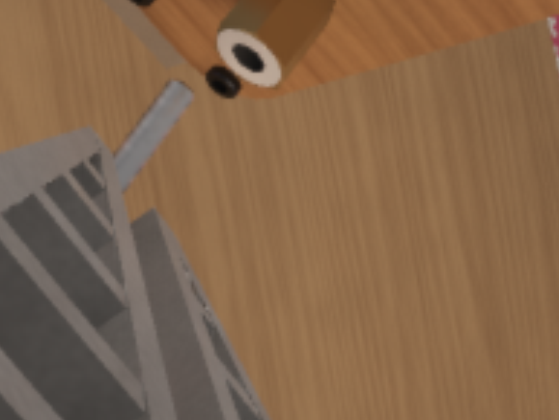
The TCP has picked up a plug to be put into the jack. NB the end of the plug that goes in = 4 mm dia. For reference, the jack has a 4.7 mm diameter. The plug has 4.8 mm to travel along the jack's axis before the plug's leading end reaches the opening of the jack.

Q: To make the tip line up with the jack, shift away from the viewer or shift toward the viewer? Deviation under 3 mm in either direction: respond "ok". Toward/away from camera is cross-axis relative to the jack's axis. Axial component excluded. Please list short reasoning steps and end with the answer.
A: Tip at (183, 86), jack at (248, 58)
Gap along the axis ≈ 4.8 mm
Pushed straight in, it lands at (204, 60)
Its miss has a component of 30.0 px away from the viewer
Scale that way ≈ 3.99 px/mm
Offset = 30.0 / 3.99 = 7.5 mm
Answer: toward
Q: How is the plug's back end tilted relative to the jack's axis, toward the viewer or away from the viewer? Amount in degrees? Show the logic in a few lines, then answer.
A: If it were straight, the plug would be seen about 63° from end-on
It's seen about 69° from end-on
Its back end leans 69 - 63 = 6° away from the viewer, so its tip points toward the viewer
Answer: away, 6°
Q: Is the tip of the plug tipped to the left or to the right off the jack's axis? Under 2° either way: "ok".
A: left
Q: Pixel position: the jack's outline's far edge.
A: (242, 65)
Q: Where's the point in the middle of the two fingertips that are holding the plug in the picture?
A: (86, 214)
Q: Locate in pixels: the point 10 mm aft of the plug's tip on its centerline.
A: (137, 147)
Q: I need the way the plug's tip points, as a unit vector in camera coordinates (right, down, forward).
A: [0.60, -0.74, 0.32]
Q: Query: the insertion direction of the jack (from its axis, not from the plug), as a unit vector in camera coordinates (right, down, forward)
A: [0.62, -0.67, 0.40]
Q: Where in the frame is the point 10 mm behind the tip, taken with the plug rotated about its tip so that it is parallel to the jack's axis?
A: (135, 142)
